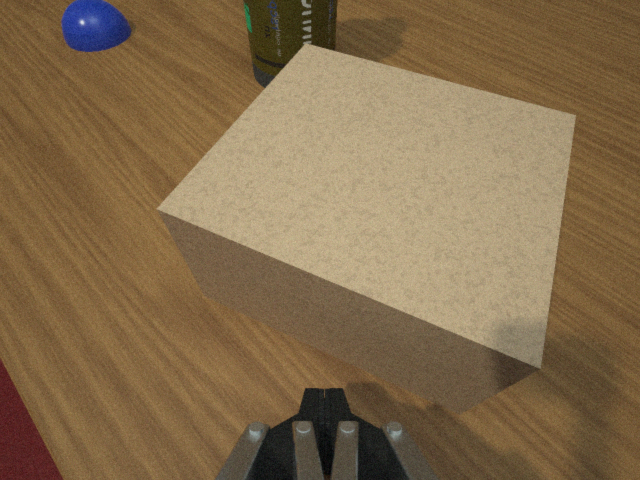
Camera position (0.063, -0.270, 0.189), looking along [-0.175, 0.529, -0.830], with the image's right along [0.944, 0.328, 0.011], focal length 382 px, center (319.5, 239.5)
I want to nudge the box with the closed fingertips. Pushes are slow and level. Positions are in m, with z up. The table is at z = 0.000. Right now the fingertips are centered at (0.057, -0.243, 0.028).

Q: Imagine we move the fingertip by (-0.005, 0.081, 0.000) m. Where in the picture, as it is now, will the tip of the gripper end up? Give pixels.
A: (367, 244)

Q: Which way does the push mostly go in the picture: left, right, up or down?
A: up

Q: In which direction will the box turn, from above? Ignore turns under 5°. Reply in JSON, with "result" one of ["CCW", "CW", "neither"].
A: {"result": "neither"}
